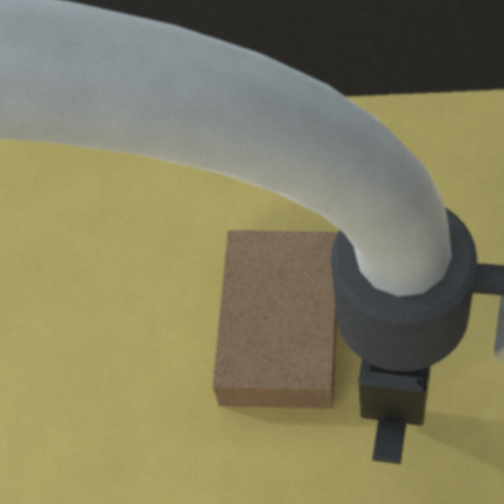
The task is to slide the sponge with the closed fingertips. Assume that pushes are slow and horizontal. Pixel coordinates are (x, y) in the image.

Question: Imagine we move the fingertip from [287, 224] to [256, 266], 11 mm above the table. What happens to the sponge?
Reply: It slides, and turns counterclockwise by about 15° (seen from above).
